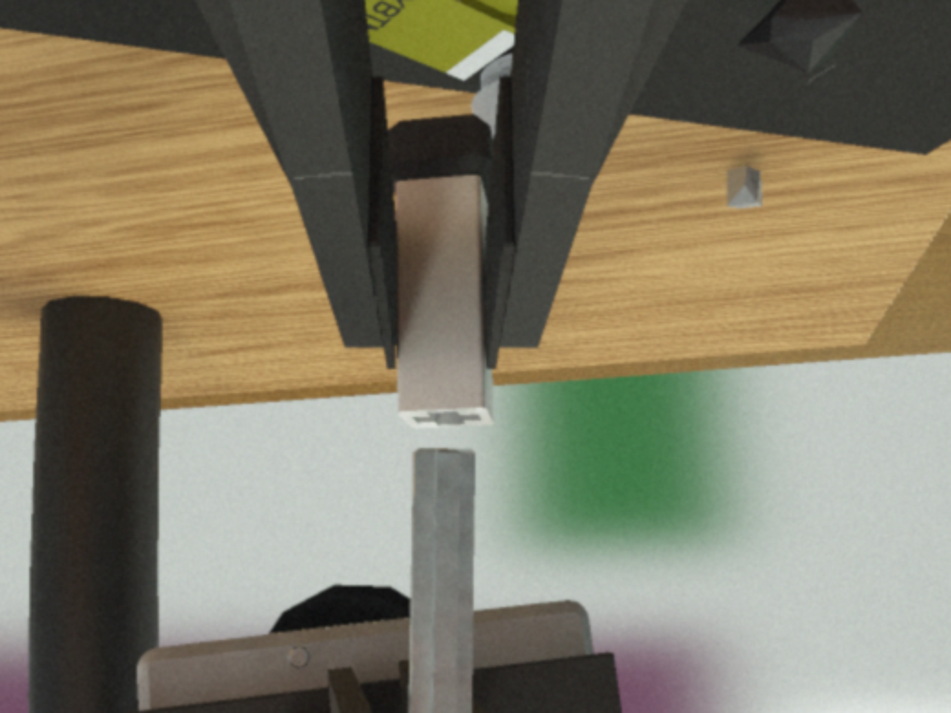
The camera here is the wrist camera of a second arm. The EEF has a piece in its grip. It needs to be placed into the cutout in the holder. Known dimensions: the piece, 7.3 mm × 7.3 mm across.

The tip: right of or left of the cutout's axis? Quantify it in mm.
0.4 mm left
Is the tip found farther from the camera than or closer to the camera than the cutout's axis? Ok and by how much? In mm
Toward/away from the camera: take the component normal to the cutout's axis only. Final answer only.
3.3 mm closer
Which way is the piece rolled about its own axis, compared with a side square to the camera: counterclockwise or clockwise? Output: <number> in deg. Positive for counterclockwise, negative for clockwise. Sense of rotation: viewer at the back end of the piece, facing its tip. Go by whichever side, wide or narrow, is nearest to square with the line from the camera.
-8
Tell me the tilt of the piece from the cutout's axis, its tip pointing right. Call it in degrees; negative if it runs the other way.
2
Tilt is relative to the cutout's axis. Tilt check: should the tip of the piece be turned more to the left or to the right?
left
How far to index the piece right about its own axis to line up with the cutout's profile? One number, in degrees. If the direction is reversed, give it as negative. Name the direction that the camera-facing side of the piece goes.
-17
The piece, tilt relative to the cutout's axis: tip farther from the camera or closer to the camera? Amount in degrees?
10 deg closer
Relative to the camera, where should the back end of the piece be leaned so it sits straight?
Toward the camera
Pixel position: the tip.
(444, 448)
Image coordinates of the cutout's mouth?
(447, 418)
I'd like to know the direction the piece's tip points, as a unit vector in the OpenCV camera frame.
[0.02, -1.00, 0.00]
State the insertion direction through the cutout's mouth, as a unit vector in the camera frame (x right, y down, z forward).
[-0.02, -0.98, 0.18]
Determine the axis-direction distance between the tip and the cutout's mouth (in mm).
4.4
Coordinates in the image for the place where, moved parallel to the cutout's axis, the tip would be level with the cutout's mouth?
(443, 413)
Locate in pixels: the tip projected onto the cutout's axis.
(447, 452)
